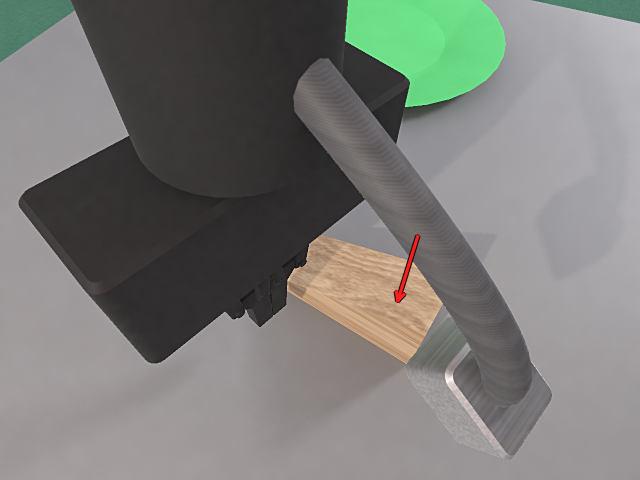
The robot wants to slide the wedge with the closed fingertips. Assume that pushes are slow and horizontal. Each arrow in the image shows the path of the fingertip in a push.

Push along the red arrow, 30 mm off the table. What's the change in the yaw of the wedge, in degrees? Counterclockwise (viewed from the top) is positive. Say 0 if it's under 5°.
-29
